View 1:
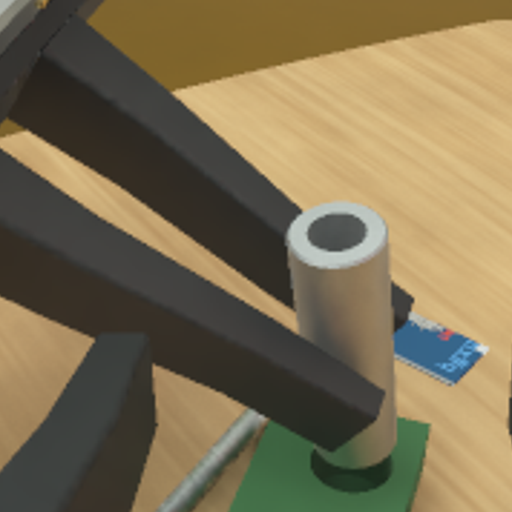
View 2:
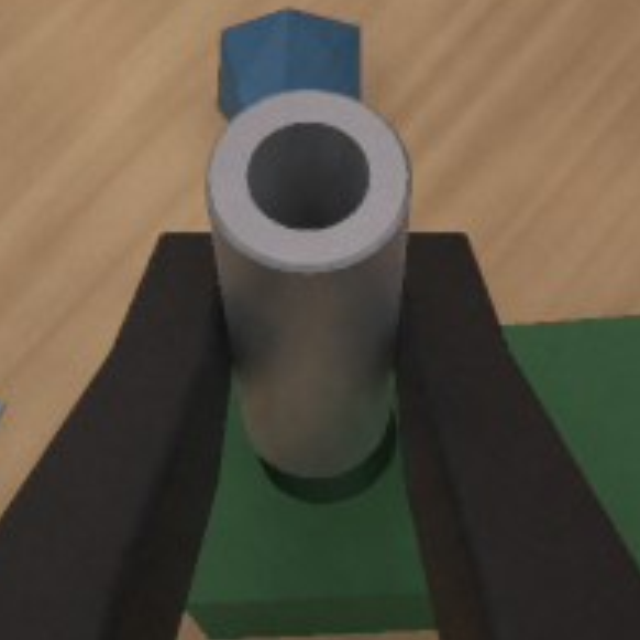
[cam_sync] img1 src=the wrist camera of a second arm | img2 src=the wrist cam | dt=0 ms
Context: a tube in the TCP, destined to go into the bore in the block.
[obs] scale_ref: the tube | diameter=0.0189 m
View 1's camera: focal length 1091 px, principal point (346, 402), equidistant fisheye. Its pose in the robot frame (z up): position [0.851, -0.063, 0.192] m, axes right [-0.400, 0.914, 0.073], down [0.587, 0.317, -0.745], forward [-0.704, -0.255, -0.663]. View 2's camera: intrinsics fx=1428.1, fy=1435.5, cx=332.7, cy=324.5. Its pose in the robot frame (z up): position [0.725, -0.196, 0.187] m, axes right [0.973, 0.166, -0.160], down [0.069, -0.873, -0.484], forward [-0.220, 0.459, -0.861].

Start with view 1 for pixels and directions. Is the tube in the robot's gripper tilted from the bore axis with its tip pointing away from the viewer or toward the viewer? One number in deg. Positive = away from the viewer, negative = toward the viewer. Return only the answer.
8
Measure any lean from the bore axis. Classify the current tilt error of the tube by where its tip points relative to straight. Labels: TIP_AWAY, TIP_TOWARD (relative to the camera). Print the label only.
TIP_AWAY
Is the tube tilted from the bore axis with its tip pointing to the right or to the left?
right
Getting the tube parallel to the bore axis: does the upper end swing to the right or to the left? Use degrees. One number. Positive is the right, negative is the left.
7
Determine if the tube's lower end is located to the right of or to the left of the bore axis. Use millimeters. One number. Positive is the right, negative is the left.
0
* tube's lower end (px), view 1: (355, 435)
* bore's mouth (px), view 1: (351, 462)
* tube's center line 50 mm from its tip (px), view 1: (340, 270)
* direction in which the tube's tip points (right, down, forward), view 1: [0.06, 0.65, 0.76]
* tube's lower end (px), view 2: (315, 407)
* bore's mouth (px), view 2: (326, 437)
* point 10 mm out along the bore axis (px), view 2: (314, 404)
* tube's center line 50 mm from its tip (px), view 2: (309, 225)
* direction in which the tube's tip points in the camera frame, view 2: [0.00, 0.40, 0.92]
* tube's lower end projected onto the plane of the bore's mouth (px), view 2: (327, 436)
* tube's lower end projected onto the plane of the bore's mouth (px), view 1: (352, 463)
